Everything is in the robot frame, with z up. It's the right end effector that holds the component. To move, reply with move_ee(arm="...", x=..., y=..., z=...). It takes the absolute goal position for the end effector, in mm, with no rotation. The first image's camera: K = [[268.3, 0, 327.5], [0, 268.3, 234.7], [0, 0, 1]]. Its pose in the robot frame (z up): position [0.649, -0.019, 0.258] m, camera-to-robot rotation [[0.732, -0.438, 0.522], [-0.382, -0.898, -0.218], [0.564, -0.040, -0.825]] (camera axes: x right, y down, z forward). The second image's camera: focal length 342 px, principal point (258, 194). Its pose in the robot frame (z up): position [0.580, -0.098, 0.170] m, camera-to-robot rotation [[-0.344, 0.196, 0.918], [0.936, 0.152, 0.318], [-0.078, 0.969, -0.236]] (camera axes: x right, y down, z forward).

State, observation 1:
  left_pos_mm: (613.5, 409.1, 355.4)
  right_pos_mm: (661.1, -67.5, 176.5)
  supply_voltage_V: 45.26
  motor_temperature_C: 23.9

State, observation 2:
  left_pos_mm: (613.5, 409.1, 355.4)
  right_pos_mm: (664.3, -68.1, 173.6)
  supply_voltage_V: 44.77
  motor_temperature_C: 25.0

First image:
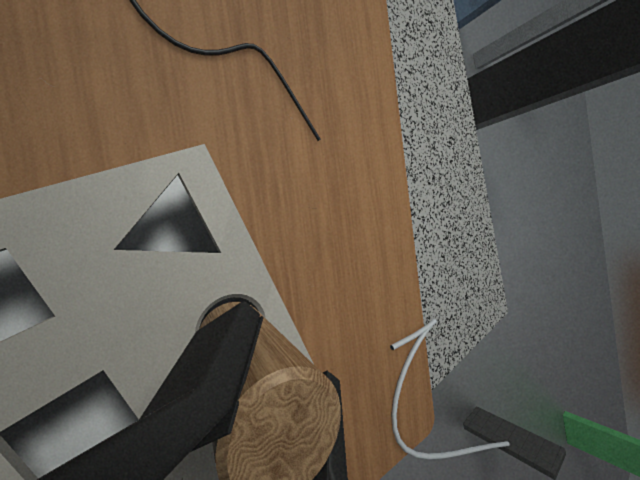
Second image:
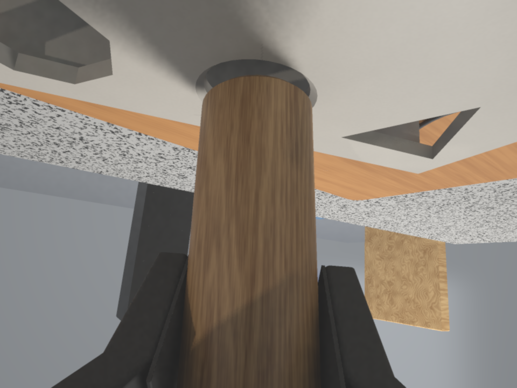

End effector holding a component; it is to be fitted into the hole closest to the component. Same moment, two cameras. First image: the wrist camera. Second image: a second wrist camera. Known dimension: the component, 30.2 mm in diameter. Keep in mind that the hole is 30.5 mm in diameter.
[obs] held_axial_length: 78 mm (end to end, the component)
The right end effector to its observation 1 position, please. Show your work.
Now at (664.3, -68.1, 173.6)
Move by (-3.2, 0.6, 2.9)
x: 664.3 - 3.2 = 661.1
y: -68.1 + 0.6 = -67.5
z: 173.6 + 2.9 = 176.5
Answer: move_ee(arm="right", x=661.1, y=-67.5, z=176.5)
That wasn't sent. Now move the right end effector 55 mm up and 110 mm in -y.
move_ee(arm="right", x=664.3, y=-178.1, z=228.6)
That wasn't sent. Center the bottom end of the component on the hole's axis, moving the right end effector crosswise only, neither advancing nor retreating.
move_ee(arm="right", x=665.8, y=-68.2, z=173.6)
